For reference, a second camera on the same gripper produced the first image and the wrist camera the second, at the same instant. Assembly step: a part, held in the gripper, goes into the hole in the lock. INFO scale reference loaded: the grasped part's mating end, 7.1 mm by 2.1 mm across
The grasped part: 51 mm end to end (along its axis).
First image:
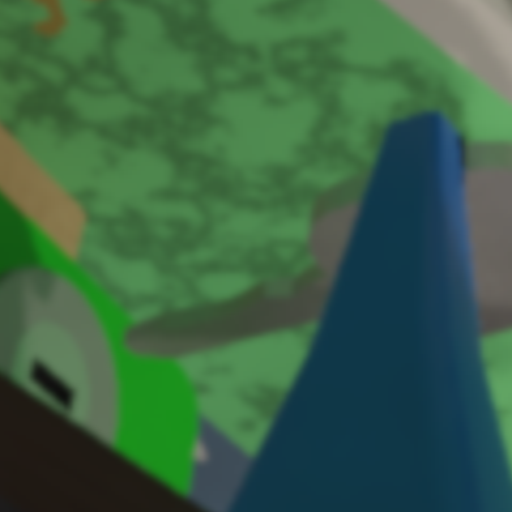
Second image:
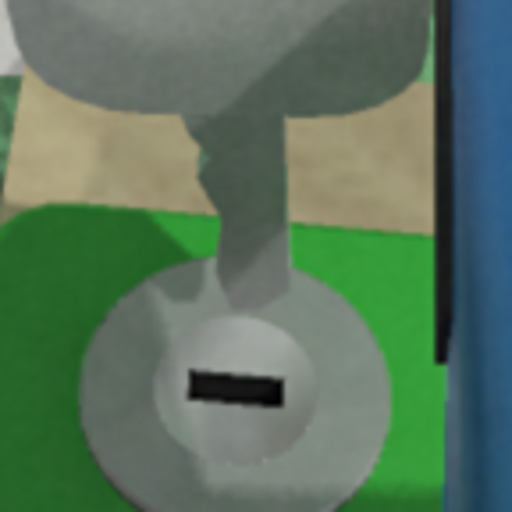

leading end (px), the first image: (130, 340)
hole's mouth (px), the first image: (52, 385)
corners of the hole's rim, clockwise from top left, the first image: (33, 355), (75, 391), (70, 414), (27, 379)
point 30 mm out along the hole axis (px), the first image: (317, 335)
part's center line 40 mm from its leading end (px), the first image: (479, 245)
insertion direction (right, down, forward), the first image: [-0.94, 0.20, 0.27]
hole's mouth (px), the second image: (236, 389)
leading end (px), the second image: (244, 297)
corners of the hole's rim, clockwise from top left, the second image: (189, 369), (285, 378), (283, 409), (186, 400)
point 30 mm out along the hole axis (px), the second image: (263, 185)
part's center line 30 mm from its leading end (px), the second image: (224, 56)
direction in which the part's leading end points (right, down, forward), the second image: [0.08, 0.57, 0.82]
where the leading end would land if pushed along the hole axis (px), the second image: (238, 349)
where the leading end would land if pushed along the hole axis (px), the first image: (58, 354)
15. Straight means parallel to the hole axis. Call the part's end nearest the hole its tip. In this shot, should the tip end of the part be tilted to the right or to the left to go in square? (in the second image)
It should be tilted to the left.
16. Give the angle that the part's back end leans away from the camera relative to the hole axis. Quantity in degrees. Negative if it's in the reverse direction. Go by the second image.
0
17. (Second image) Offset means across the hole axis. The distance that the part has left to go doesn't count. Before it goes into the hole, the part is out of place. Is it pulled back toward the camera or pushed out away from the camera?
Pushed out
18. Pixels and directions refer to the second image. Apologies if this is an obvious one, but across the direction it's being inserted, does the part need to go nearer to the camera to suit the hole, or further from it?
nearer
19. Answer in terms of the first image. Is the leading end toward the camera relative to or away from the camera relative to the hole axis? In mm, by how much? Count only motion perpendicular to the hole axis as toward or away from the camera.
away, 2.0 mm
